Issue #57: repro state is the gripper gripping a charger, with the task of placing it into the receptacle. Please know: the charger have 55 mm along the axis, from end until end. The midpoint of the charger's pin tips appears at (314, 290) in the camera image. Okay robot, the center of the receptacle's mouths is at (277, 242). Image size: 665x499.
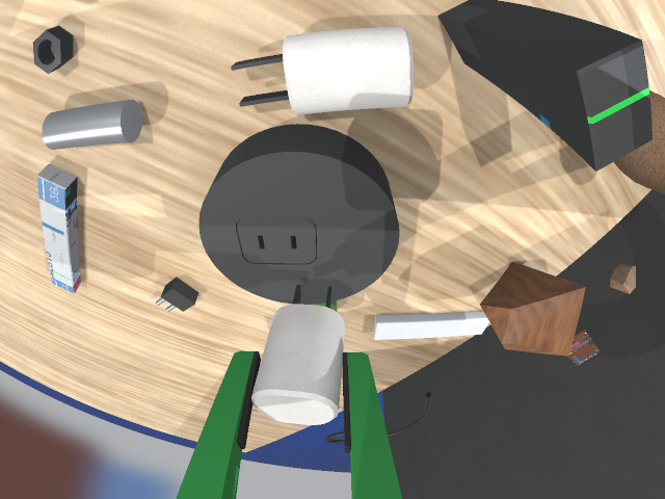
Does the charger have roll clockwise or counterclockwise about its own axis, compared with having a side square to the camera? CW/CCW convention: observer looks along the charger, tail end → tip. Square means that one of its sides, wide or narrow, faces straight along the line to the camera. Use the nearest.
counterclockwise

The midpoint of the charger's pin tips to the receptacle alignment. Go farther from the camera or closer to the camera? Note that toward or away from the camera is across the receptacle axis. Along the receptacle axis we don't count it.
closer

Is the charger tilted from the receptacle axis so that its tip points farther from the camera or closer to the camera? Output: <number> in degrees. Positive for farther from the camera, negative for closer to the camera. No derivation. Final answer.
8.2

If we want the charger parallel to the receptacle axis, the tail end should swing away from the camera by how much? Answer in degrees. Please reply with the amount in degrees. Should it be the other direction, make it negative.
8.2

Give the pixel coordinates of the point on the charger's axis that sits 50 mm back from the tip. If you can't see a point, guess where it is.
(296, 398)

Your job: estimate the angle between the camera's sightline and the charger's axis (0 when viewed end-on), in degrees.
42.6 degrees

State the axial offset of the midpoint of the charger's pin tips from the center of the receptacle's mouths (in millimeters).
7.9 mm

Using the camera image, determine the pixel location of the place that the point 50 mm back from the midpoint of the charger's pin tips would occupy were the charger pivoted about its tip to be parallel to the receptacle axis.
(310, 409)

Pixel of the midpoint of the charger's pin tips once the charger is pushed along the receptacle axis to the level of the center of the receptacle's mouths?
(315, 276)

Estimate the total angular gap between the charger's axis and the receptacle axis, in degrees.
10.0 degrees
